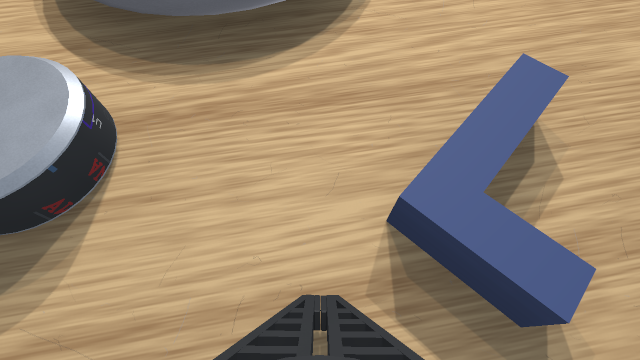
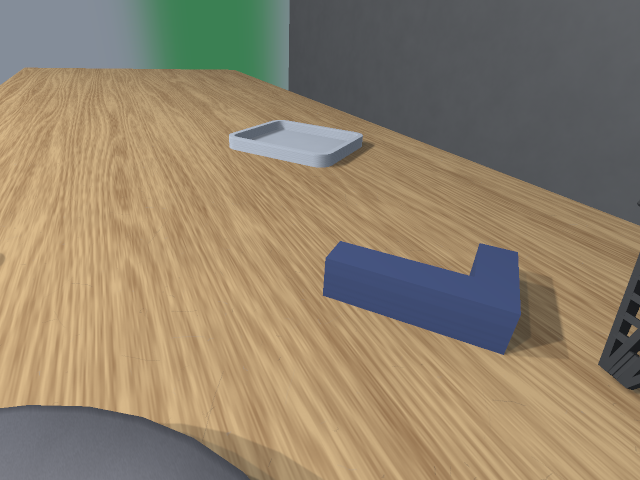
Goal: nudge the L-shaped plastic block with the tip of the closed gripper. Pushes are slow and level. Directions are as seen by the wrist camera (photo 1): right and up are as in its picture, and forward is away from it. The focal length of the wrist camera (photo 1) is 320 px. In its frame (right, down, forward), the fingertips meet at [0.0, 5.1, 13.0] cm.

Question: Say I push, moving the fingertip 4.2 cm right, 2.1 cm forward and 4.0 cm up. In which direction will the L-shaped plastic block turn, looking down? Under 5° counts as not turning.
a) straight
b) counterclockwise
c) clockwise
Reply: c

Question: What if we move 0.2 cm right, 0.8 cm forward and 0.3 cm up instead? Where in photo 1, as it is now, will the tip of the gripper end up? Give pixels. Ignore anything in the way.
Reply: [325, 289]
